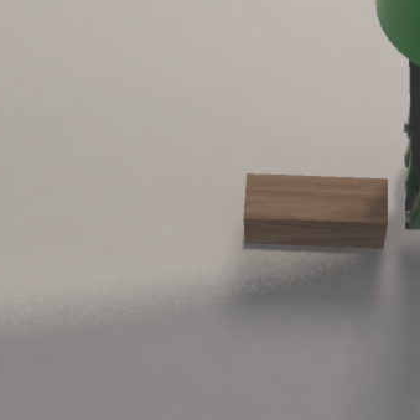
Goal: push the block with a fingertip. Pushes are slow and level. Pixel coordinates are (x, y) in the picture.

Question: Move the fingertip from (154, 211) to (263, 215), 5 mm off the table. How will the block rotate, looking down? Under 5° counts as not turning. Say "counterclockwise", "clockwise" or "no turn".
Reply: no turn
